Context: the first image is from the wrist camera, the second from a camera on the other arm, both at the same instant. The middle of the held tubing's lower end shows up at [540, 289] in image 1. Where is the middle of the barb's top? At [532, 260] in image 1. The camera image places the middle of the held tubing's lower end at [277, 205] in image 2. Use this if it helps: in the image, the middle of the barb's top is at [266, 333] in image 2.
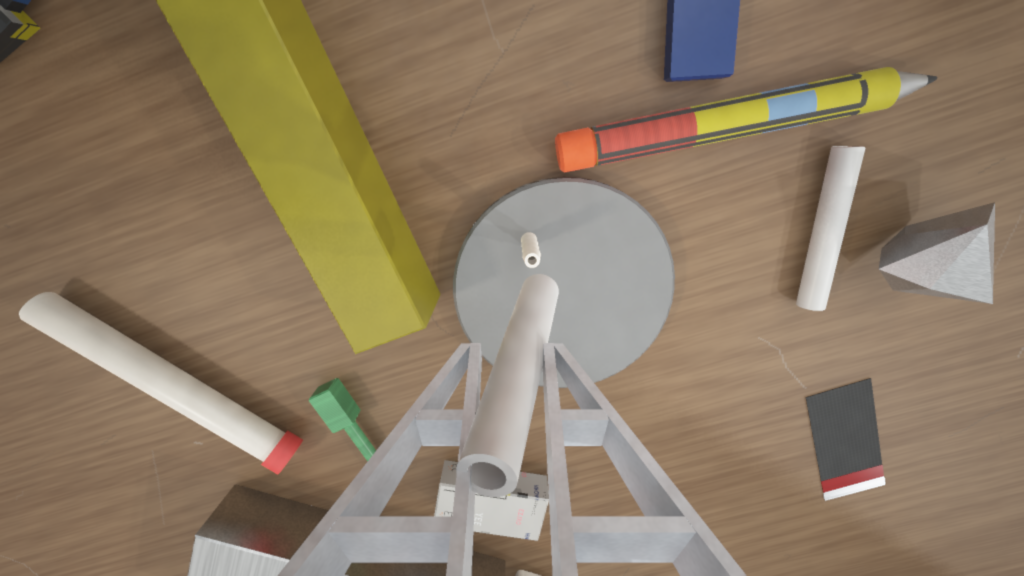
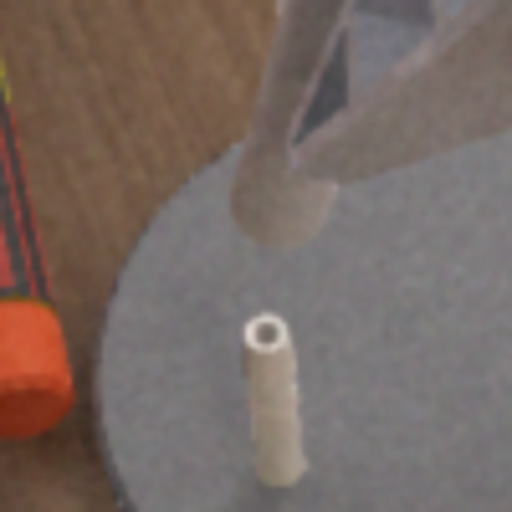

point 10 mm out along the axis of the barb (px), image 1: [533, 271]
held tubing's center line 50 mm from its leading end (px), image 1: [487, 472]
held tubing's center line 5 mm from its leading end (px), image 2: [286, 179]
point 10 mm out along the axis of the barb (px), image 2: [260, 270]
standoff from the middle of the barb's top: 18 mm
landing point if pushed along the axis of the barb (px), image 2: [287, 321]
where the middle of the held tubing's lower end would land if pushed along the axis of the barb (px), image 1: [536, 267]
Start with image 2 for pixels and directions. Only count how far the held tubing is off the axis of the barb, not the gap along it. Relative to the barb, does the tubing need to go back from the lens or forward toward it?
Forward toward the lens, 1 mm.
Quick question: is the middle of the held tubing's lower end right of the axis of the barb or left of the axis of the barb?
right
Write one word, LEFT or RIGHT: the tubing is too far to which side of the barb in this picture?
RIGHT
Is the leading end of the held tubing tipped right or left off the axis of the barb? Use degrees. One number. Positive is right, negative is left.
-10
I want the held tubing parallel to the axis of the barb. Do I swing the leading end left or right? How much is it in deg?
right, 10°
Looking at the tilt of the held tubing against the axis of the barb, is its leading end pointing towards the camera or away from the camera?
away
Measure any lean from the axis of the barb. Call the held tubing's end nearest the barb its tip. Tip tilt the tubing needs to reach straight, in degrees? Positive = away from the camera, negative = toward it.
-12°
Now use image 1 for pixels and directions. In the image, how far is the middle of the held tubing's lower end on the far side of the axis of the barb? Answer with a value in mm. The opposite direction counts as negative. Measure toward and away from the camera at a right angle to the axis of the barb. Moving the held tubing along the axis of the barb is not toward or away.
+2
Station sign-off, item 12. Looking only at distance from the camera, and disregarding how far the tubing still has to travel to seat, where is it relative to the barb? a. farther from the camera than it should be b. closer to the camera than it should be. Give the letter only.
a
